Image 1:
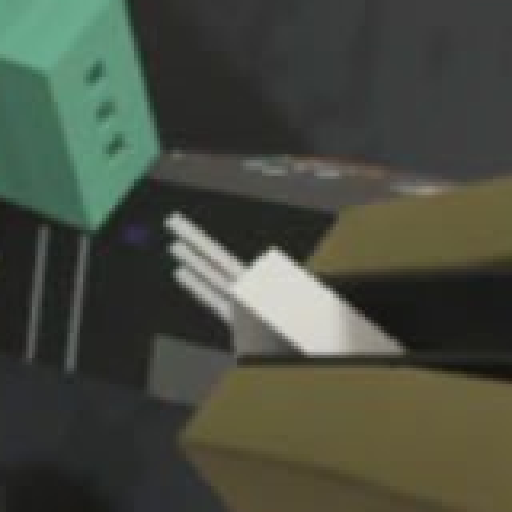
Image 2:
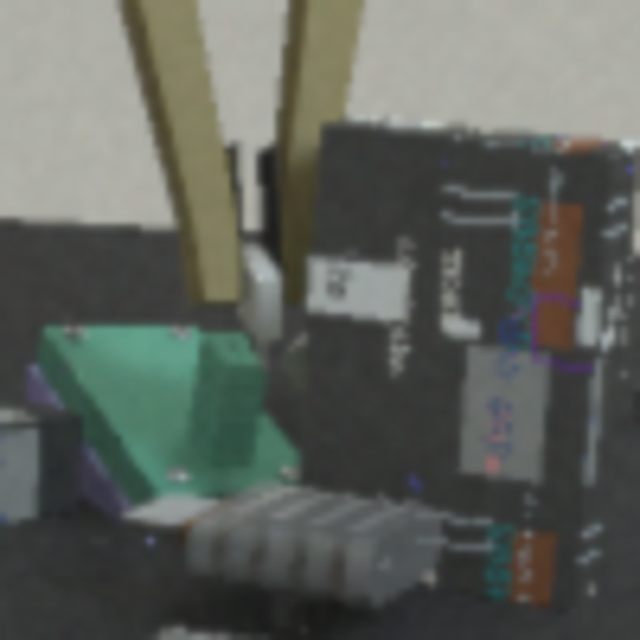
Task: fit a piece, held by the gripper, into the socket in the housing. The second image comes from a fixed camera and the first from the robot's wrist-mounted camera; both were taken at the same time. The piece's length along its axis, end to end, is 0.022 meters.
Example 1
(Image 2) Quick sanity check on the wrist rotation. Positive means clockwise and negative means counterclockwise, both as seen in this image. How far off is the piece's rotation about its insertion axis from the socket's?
-4°
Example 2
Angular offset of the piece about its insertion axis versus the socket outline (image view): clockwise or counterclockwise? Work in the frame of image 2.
counterclockwise
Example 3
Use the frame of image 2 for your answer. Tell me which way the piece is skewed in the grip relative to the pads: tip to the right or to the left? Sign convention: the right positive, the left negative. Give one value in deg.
13
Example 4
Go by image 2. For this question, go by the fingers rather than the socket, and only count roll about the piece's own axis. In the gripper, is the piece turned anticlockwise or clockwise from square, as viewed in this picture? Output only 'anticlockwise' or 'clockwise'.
anticlockwise
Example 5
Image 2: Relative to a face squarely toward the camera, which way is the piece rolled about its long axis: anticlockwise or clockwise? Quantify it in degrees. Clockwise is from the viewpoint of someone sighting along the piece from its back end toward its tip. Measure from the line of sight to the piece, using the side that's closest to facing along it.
Unclear from this view: somewhere between 29 degrees clockwise and 41 degrees anticlockwise. I'd look again from closer, or from another side.
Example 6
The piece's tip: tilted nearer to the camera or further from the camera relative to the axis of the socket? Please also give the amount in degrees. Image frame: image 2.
14 degrees further
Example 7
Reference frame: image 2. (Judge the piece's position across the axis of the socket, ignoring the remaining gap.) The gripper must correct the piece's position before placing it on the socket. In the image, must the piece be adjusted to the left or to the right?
To the left
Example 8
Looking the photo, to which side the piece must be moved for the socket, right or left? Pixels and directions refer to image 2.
Left
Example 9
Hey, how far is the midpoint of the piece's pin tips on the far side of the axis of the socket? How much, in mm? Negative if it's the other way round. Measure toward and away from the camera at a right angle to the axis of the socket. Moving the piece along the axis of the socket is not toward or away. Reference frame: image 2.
-11.8
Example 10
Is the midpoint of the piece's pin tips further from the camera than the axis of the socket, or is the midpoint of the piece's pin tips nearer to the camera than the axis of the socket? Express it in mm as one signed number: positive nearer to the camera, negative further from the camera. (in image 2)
11.8
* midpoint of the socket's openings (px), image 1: (106, 114)
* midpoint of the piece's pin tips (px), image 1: (175, 248)
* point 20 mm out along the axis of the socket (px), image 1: (362, 205)
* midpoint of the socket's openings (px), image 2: (234, 347)
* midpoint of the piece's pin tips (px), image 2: (259, 359)
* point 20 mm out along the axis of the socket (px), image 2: (248, 251)
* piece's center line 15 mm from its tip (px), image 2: (258, 294)
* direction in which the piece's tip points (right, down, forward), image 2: [0.06, 0.80, 0.59]
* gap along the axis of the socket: 3.0 mm
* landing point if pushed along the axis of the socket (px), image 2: (257, 374)
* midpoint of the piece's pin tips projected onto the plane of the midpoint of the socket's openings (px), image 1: (141, 235)
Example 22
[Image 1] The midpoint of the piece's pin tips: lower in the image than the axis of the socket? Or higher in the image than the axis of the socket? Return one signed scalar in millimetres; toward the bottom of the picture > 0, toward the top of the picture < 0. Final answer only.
7.1
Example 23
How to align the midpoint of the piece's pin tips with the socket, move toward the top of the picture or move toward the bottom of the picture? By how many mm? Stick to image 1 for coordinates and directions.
7.1 mm up
